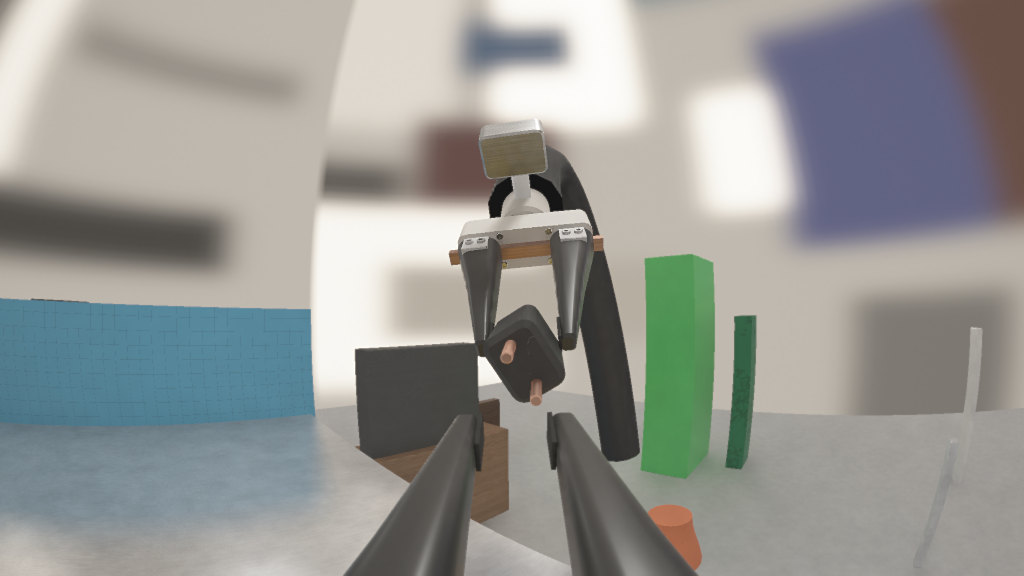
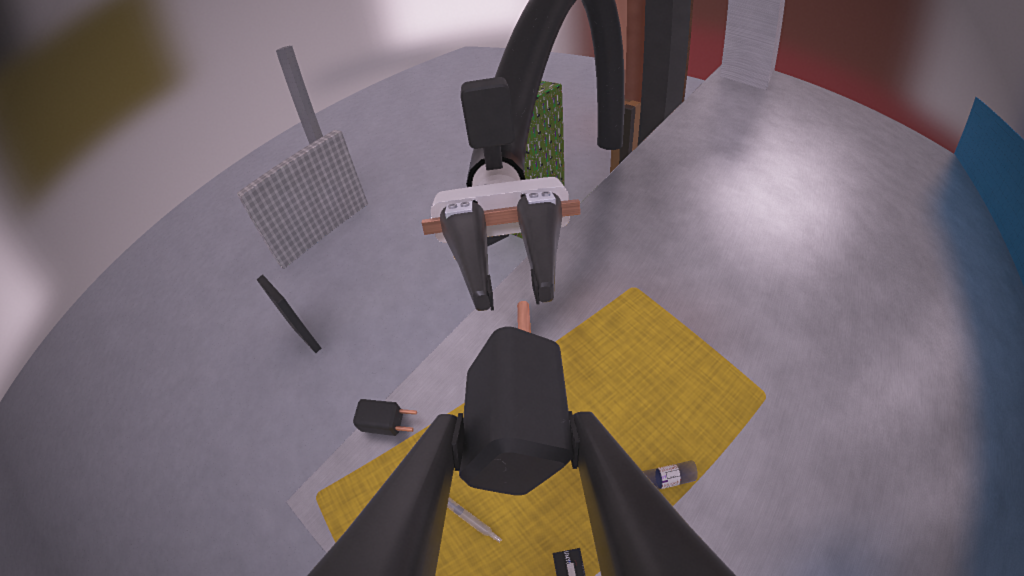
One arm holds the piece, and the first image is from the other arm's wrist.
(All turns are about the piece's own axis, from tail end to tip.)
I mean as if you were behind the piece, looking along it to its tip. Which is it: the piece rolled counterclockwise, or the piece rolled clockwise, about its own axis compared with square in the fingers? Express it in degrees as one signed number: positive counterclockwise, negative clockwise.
-27
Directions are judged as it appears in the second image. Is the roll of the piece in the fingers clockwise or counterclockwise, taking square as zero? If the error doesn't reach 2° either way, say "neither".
clockwise
